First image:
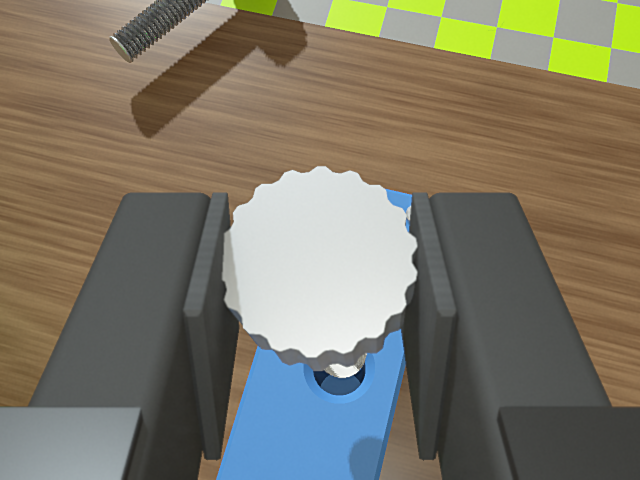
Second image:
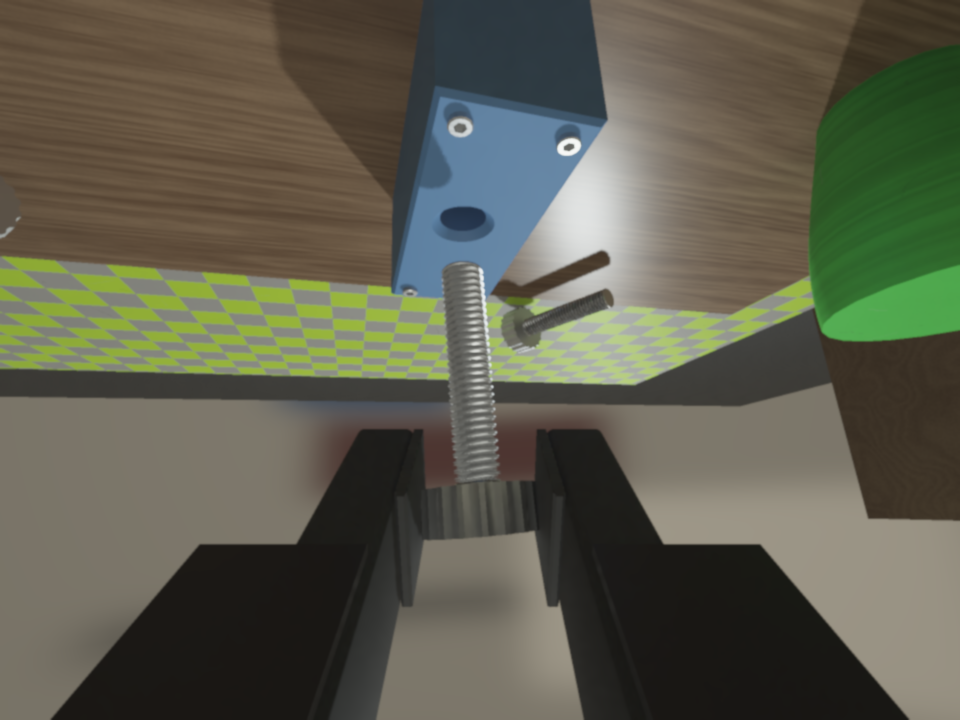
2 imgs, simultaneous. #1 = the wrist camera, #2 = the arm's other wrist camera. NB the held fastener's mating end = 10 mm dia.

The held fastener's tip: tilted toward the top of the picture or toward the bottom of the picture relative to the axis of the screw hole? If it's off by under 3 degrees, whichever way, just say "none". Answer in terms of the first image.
none
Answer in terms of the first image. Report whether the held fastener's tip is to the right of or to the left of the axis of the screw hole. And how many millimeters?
0.8 mm right
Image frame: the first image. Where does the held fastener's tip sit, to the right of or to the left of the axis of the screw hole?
Right
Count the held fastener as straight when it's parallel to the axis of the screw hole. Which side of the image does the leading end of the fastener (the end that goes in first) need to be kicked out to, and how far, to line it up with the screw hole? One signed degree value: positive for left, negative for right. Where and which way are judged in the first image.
2°
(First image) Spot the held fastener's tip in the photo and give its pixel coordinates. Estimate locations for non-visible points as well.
(342, 353)
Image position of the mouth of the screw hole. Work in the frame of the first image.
(339, 367)
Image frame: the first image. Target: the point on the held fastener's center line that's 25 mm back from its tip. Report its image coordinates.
(334, 324)
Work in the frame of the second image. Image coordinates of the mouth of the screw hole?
(463, 225)
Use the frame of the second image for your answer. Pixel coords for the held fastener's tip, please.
(461, 270)
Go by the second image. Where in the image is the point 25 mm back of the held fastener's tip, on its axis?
(469, 370)
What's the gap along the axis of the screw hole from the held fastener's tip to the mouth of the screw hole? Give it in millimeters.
12.3 mm
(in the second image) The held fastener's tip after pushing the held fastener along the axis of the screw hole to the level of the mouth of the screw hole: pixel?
(460, 225)
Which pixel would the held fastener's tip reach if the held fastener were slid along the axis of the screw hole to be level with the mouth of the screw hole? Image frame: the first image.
(342, 366)
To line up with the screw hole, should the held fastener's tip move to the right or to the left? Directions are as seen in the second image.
Right
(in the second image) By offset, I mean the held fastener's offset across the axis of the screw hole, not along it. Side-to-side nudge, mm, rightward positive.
0.8 mm
